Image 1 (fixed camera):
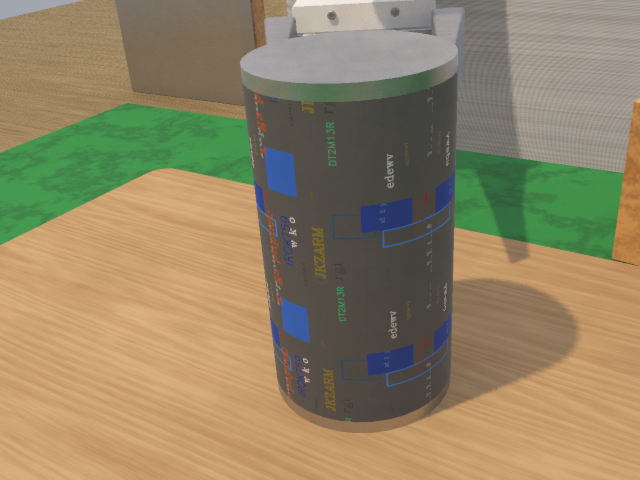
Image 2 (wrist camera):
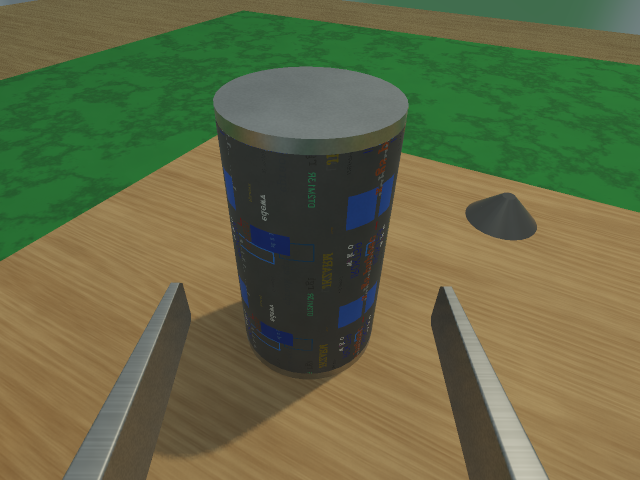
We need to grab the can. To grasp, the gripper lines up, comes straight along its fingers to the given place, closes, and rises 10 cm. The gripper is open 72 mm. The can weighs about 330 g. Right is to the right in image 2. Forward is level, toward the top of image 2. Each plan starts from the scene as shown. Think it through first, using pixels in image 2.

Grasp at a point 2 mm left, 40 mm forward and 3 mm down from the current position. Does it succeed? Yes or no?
Open fingertips: (211, 223) and (405, 226)
Their height above the table: 81 mm
Way in: clear.
The fingers overlap it by 14 mm from their tips.
They meet a corner or a slope.
That's too steep for friction to hold.
Answer: No

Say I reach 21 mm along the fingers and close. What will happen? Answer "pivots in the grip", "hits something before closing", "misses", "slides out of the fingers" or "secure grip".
Open fingertips: (202, 251) and (421, 254)
Their height above the table: 84 mm
Way in: clear.
Between the pads: nothing. They close 5 mm short of it.
Answer: misses

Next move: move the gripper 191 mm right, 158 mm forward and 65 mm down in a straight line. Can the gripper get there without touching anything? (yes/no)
Path of the gripper's tip: (311, 300) to (586, 198)
Height above the table: 84 mm to 19 mm
After 43 mm, a finger hits the can at (302, 252).
Answer: no
